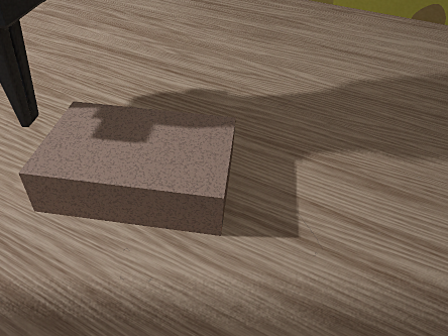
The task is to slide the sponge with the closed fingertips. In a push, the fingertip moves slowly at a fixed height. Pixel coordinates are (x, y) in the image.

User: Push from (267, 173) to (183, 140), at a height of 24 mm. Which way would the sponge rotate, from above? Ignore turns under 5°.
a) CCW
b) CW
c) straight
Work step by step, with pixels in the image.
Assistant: In the image, it goes mostly left.
The center of mass is at (139, 162). Projected to the push's height, it's at (138, 150).
The push's line passes above the center of mass.
Pushing left, above the center of mass, turns it counterclockwise.
Answer: a
